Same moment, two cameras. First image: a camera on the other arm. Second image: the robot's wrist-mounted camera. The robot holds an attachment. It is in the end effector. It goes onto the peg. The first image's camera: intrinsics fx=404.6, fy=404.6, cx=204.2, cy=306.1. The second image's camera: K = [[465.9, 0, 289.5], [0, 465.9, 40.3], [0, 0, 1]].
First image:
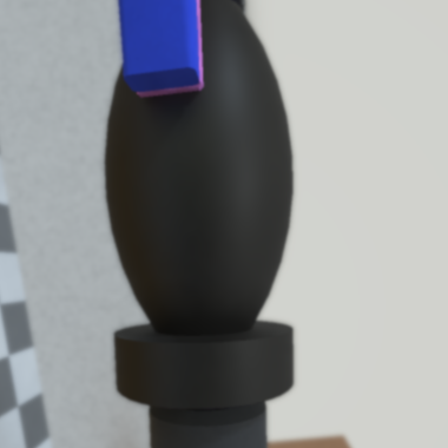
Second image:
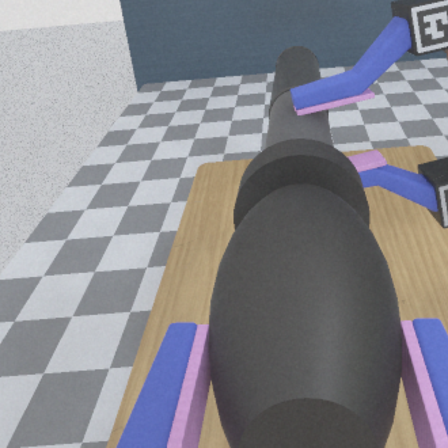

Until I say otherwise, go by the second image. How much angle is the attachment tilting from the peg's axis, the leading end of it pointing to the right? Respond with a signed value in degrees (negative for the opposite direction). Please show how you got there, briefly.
Leading end at (301, 197)
50 mm back along its center line: (305, 353)
If it were straight, that would be at (305, 353)
The difference has a component of 0.0 px to the left
At about 6.09 px/mm, that's 0.0 / 6.09 = 0.0 mm
Its tail end leans asin(0.0 / 50) = 0° that way
=> 0
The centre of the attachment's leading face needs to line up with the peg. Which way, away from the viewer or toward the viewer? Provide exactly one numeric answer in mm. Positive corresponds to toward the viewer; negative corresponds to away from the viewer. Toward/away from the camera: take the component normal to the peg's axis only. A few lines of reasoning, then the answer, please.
The second image: leading end at (301, 197), peg at (300, 191)
The first image: leading end at (205, 381), peg at (207, 394)
Let g be the gap along the axis, d the offset away from the second image's camera, and s the offset to the right in the second image
s ≈ 0.1 mm
In the second image it looks 1.5 mm out along the axis: 0.48 g + 0.88 d = 1.5
In the first image it looks 2.5 mm out along the axis: 0.96 g + 0.05 d - 0.28 s = 2.5
Solving: g = 2.6 mm, d = 0.3 mm
=> 0.3
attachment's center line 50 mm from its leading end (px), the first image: (197, 116)
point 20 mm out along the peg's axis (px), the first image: (204, 292)
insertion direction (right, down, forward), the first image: [0.03, 1.00, 0.08]
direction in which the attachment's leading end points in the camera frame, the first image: [0.03, 1.00, 0.08]
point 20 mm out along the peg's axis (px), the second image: (301, 234)
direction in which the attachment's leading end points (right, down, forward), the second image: [0.01, -0.18, 0.98]
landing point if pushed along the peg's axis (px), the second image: (300, 192)
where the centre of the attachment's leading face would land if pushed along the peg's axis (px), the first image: (205, 394)
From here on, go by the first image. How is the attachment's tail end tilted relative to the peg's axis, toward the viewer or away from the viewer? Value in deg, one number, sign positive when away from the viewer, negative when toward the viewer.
0
